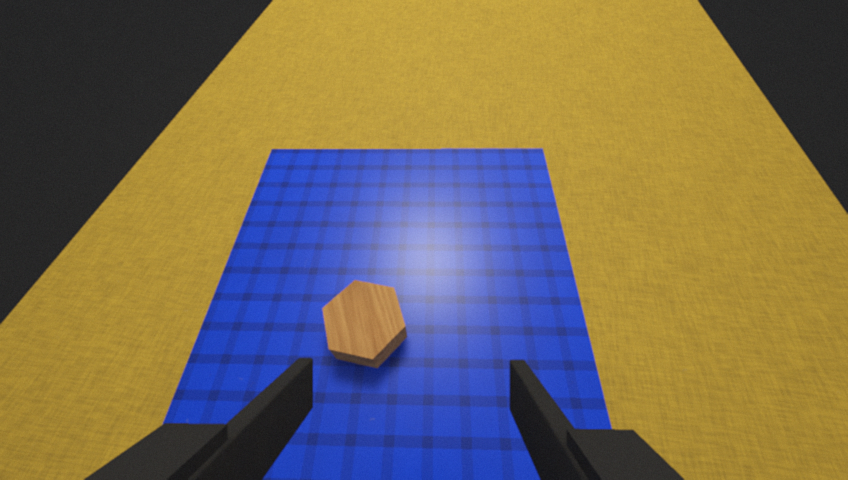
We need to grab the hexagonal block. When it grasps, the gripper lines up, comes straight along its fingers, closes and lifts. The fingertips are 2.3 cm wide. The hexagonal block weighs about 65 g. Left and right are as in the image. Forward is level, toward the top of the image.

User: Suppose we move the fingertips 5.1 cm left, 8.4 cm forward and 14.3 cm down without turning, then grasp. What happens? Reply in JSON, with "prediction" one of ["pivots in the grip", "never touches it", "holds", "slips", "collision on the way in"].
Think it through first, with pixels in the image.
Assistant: Open fingertips: (318, 322) and (412, 322)
Their height above the table: 1.3 cm
Way in: clear.
The fingers overlap it by 2.7 cm from their tips.
Width at the pads: 7.4 cm
Once gripped, the pads press on it head-on.
Weight: about 65 g
Center of mass: (365, 322)
The pads can hold that.
Answer: {"prediction": "holds"}

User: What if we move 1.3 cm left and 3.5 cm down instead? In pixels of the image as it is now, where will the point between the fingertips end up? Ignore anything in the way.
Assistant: (389, 399)

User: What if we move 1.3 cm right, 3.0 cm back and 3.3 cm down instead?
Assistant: (441, 468)

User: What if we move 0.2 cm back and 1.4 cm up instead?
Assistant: (408, 381)

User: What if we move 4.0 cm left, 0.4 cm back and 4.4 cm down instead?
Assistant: (340, 410)

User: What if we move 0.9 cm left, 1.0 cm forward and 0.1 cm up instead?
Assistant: (391, 361)

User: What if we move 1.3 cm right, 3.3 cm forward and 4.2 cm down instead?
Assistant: (437, 340)

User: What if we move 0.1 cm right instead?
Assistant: (412, 384)
